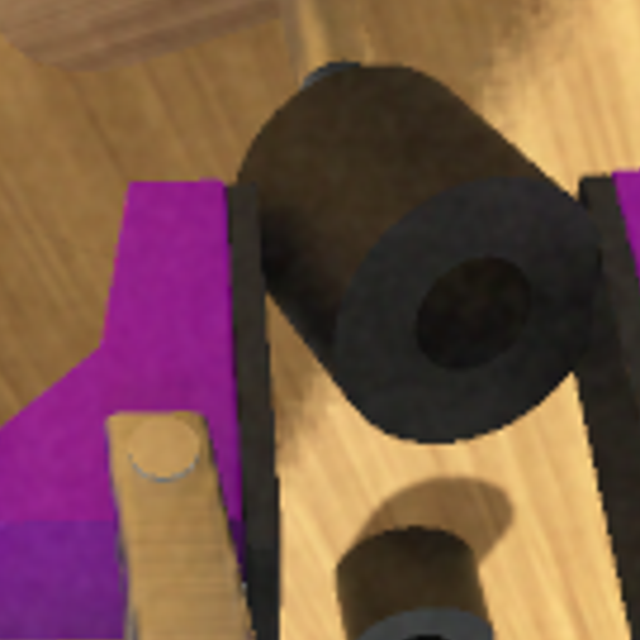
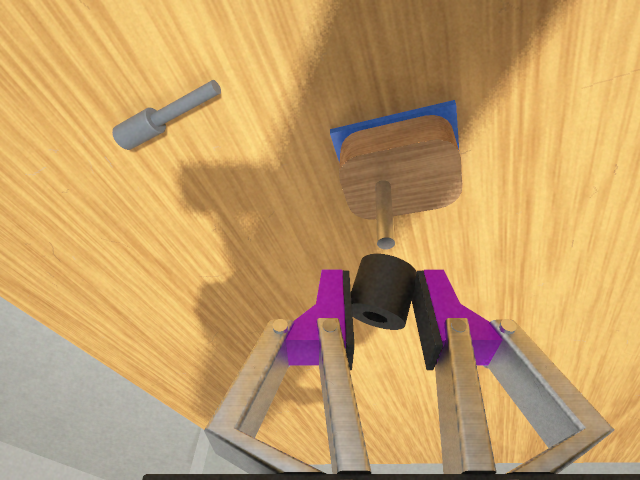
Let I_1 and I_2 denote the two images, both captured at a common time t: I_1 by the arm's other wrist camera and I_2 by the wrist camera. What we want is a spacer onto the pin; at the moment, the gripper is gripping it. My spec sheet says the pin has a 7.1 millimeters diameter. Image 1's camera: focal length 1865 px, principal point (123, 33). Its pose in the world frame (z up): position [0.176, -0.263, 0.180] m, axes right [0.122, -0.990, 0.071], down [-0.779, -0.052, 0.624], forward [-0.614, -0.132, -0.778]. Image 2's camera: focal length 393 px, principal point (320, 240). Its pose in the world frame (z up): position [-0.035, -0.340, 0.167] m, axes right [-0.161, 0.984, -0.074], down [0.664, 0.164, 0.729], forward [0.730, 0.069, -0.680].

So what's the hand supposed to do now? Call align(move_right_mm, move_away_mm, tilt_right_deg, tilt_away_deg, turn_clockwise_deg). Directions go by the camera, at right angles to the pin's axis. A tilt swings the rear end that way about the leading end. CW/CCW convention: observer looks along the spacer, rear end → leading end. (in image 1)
align(0.5, 0.7, -17, 11, 0)
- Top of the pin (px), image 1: (339, 92)
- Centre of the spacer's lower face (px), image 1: (355, 186)
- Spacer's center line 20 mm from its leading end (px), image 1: (473, 313)
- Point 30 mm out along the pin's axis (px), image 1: (404, 359)
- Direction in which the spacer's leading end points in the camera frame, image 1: [-0.31, -0.38, 0.87]
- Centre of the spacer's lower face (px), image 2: (388, 268)
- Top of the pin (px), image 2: (386, 243)
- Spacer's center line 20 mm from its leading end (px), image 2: (375, 316)
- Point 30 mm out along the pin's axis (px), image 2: (389, 307)
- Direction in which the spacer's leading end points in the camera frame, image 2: [0.32, -0.84, 0.45]
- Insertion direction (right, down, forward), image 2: [0.07, -0.73, 0.68]
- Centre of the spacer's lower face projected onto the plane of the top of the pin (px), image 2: (387, 244)
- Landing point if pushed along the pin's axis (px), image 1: (332, 88)
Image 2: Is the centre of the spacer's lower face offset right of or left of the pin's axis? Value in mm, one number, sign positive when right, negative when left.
0.5
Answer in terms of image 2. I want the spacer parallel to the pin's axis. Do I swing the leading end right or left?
Left
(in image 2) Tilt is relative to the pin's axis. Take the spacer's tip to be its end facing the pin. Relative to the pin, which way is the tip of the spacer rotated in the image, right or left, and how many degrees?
Right, 17 degrees
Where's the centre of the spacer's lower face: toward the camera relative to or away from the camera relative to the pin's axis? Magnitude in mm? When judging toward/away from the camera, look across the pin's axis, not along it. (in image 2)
Away, 0.6 mm
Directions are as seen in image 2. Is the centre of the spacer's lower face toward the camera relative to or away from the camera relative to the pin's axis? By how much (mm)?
Away, 0.6 mm
